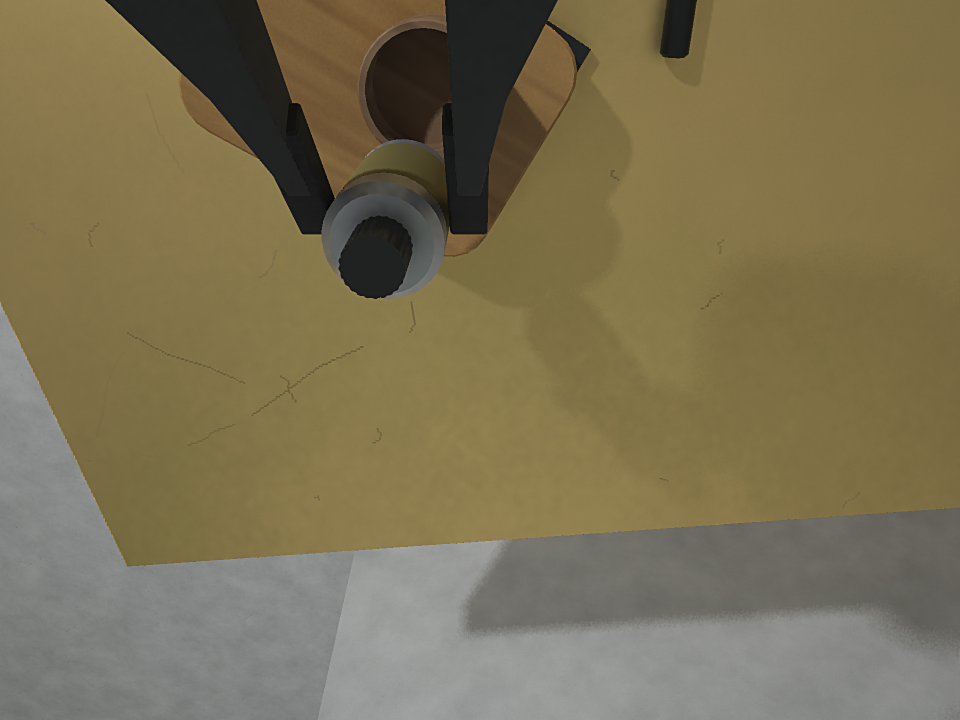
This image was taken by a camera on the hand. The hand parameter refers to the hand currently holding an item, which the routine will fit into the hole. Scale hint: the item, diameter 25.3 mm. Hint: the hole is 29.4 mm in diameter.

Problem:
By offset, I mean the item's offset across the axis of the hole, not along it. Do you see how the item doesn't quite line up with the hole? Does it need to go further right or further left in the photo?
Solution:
It needs to go further right.
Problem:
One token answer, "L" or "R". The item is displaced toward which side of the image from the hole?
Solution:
L
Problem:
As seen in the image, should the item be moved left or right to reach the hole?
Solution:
Right
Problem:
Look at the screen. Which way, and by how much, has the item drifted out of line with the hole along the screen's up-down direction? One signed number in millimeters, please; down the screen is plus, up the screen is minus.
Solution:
+22.1 mm
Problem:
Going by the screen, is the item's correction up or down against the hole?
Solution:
The correction is up on the screen.
